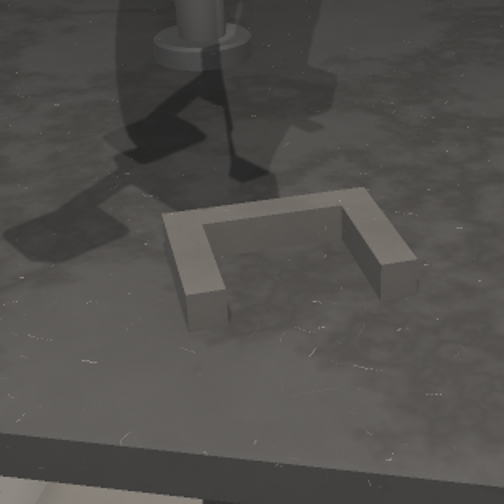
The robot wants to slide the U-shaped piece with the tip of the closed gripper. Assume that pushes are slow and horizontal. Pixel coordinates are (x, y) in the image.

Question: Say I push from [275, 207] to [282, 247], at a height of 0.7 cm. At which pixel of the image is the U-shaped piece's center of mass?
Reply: [279, 244]

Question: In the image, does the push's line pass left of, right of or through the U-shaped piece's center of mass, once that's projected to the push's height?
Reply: Through it

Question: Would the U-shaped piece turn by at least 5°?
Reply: No
